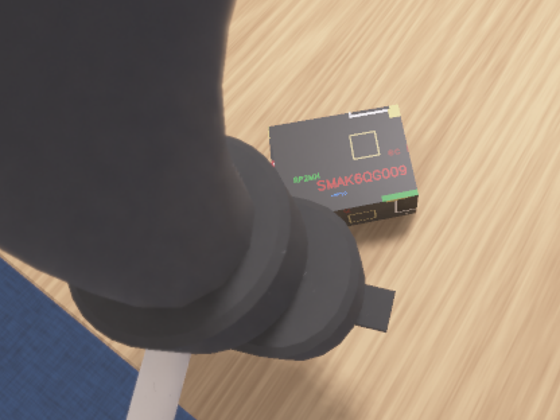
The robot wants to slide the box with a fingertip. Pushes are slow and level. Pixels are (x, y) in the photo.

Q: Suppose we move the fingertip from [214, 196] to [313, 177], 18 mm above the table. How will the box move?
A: It slides along with almost no turn.
